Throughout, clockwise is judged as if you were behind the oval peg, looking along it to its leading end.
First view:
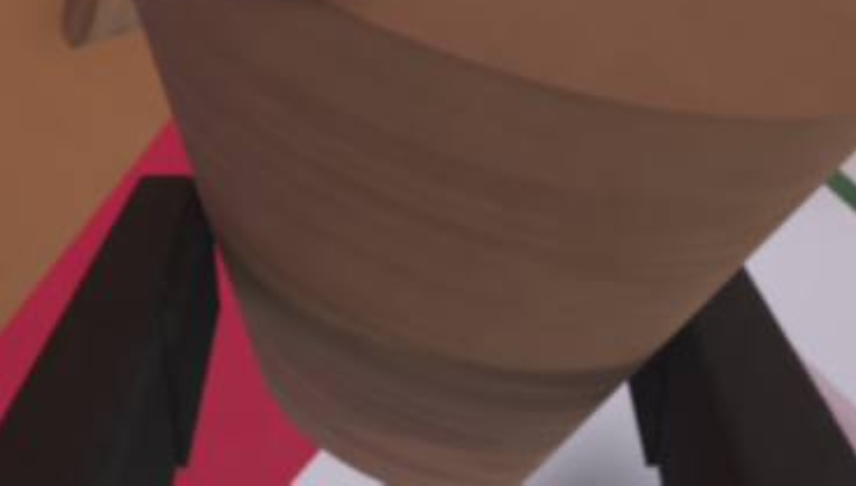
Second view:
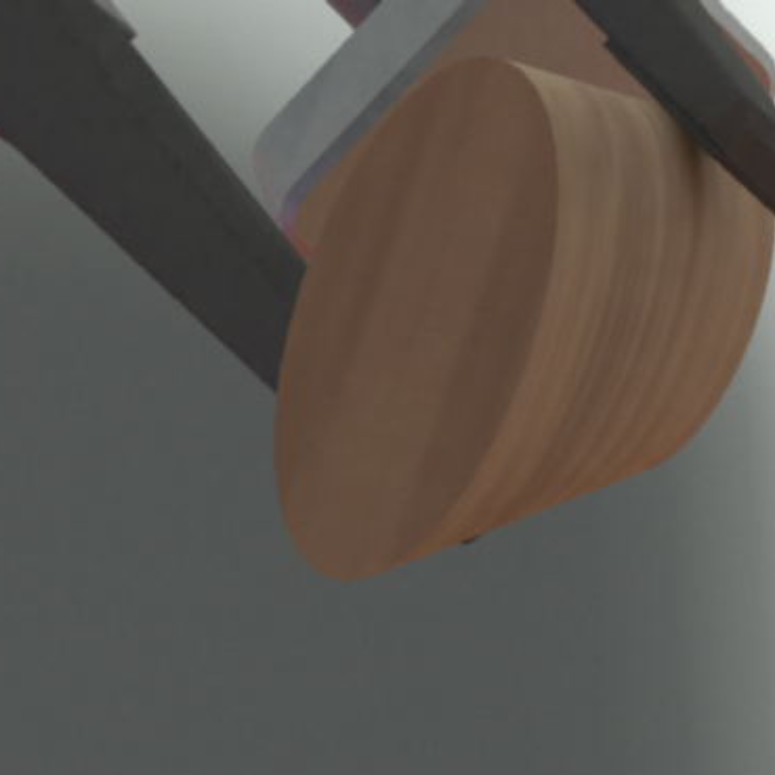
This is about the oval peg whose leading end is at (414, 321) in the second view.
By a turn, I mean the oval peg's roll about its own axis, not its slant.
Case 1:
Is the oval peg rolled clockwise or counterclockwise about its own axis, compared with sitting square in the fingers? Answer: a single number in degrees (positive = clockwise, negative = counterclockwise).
25

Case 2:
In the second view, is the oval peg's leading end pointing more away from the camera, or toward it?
toward

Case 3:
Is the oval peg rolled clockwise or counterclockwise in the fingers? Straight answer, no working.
clockwise
